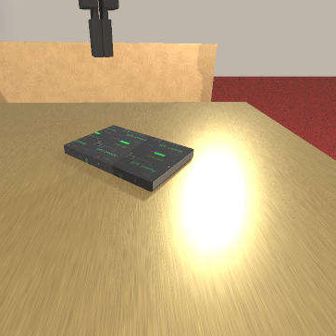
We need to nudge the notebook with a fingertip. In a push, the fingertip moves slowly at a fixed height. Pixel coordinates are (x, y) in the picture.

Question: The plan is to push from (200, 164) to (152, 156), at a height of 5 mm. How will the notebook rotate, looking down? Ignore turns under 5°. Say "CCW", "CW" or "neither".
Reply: neither
